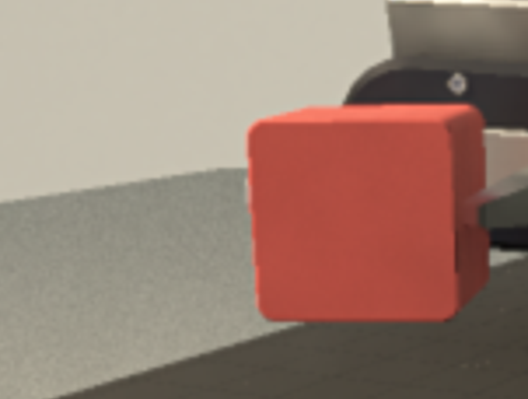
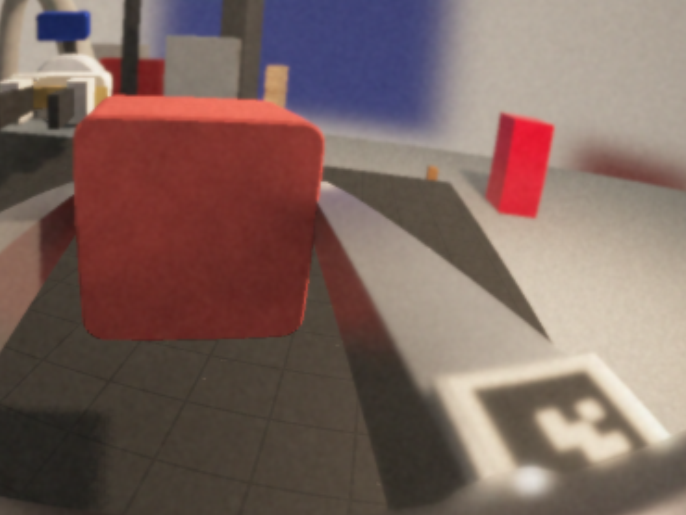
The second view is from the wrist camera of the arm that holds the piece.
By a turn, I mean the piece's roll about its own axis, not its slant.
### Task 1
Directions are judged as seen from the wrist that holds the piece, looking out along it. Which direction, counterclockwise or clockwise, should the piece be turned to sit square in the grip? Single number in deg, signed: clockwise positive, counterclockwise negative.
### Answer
-4
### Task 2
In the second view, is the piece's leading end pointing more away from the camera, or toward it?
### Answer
away
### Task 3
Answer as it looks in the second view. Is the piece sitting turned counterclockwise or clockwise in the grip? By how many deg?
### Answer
4 degrees clockwise
